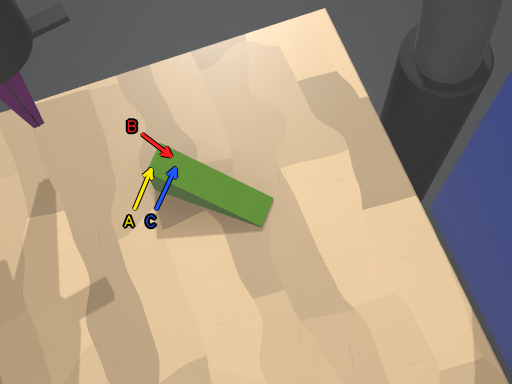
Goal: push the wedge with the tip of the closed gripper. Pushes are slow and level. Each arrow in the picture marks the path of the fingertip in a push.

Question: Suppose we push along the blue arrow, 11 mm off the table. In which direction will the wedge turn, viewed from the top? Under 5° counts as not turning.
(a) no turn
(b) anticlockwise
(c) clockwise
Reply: c
